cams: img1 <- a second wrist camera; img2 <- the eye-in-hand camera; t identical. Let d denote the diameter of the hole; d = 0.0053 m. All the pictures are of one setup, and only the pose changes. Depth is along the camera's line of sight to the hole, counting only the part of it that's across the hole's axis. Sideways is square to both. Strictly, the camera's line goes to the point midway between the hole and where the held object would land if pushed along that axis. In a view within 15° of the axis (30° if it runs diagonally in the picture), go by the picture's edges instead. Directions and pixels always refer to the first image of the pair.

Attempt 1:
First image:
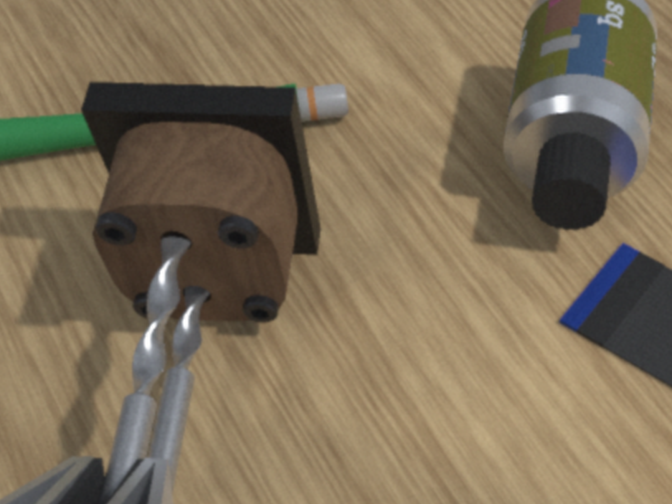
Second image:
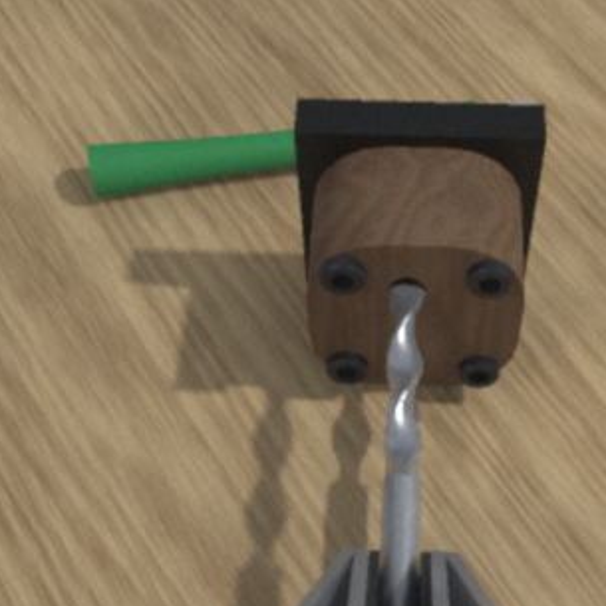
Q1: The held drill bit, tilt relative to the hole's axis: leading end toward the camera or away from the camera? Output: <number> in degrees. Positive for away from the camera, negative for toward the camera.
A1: 0

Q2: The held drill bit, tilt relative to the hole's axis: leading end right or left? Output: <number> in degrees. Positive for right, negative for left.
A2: 0

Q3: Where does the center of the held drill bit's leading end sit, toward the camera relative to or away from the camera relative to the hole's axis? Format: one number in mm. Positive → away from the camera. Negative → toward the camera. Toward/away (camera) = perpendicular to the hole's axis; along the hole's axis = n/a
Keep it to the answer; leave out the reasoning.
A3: 0.0

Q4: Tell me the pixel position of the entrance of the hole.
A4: [176, 241]

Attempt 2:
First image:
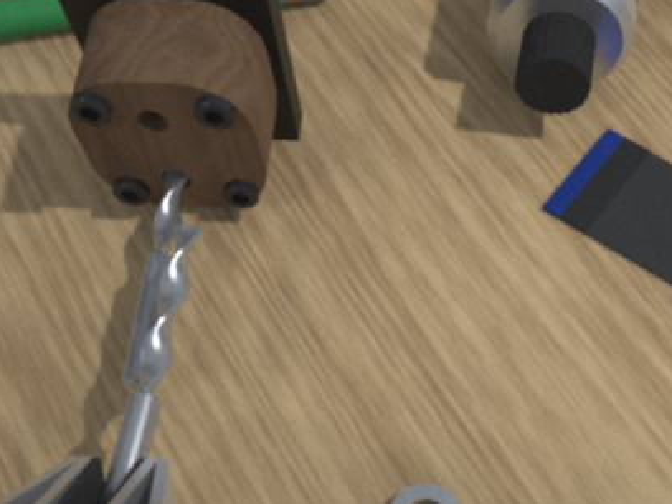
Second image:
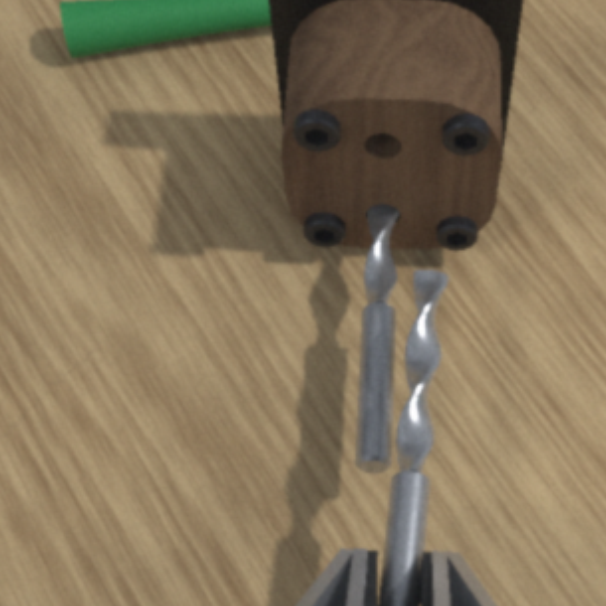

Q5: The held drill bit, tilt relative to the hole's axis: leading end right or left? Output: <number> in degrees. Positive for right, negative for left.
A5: +4

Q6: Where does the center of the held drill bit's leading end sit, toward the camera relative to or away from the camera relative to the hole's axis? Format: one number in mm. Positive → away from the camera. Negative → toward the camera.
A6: +2.9

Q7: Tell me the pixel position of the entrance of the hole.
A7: [152, 121]
